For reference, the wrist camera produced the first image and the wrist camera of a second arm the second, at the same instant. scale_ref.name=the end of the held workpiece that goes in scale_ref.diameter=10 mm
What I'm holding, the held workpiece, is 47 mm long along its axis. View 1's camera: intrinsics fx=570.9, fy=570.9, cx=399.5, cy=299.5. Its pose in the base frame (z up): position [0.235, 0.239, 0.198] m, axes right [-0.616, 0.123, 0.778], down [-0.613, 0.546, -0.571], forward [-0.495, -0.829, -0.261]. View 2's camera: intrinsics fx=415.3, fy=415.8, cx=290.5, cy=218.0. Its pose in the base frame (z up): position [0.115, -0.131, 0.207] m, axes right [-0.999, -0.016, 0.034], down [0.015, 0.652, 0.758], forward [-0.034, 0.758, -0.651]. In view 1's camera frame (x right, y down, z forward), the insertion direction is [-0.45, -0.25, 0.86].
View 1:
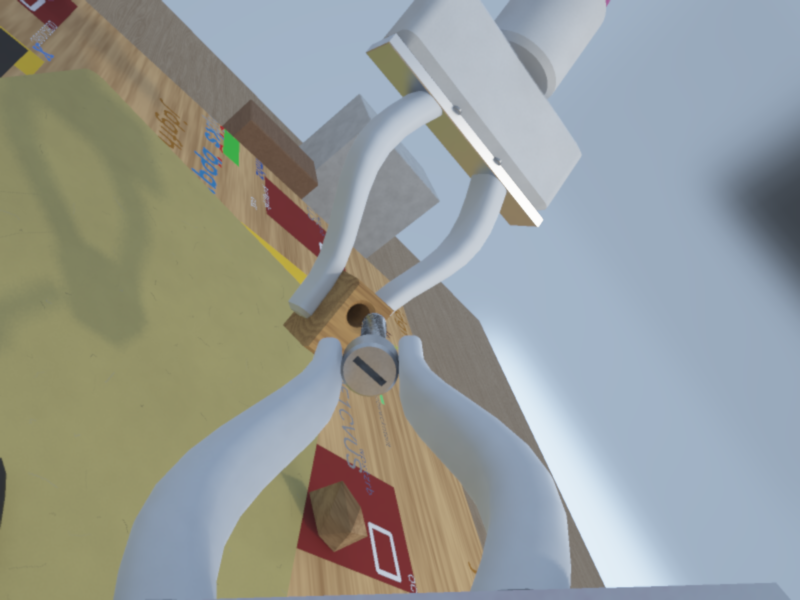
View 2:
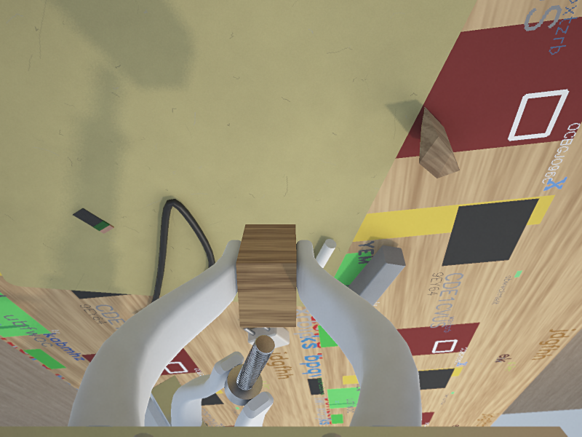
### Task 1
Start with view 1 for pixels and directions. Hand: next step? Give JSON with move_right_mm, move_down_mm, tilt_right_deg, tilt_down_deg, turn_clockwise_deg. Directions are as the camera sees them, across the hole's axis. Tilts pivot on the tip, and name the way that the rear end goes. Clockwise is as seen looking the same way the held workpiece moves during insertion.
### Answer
{"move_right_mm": 1.0, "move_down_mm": 1.9, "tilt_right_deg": 26, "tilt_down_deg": 0, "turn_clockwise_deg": 0}
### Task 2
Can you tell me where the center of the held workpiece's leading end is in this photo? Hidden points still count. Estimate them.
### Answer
(374, 324)
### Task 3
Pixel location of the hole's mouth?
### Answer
(360, 316)
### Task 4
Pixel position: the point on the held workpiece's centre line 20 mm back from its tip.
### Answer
(372, 341)
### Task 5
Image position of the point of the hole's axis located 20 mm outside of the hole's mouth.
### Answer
(379, 330)
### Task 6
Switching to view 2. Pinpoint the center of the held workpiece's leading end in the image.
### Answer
(265, 344)
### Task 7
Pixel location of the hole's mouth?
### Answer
(268, 312)
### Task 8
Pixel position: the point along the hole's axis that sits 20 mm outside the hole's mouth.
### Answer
(269, 347)
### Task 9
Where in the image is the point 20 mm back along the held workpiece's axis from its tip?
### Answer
(254, 364)
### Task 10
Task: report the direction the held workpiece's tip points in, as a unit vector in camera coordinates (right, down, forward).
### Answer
[0.31, -0.70, -0.64]
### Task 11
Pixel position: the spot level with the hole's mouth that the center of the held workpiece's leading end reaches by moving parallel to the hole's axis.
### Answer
(264, 313)
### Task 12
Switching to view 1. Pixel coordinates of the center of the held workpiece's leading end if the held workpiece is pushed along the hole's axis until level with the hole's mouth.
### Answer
(357, 313)
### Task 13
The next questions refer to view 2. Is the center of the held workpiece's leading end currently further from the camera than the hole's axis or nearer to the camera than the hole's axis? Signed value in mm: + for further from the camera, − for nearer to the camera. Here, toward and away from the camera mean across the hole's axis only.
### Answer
-0.5
